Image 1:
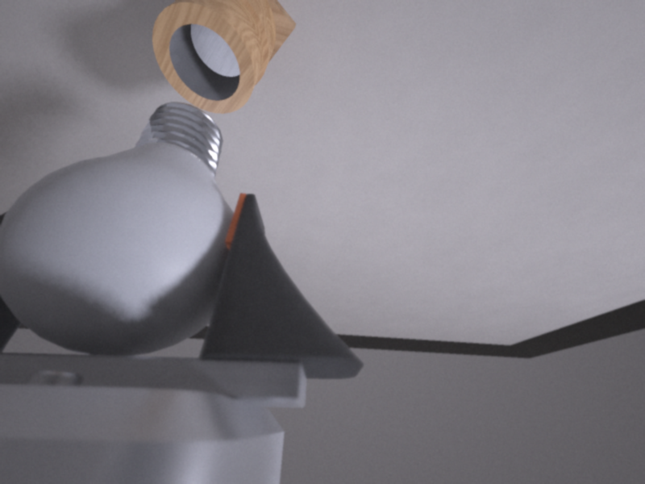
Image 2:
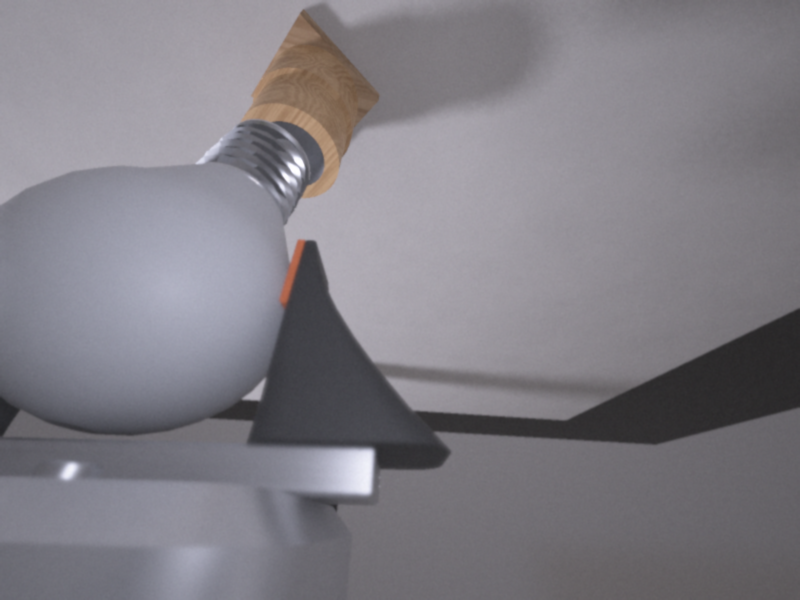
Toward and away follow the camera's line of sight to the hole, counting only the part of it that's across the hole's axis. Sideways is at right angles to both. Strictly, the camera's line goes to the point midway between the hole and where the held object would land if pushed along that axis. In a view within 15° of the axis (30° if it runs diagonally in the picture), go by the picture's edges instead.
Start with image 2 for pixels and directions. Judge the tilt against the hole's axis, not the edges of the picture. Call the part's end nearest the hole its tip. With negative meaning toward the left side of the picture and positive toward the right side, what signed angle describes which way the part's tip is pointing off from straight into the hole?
+6°
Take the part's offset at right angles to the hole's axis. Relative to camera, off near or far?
Near
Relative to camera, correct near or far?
Far
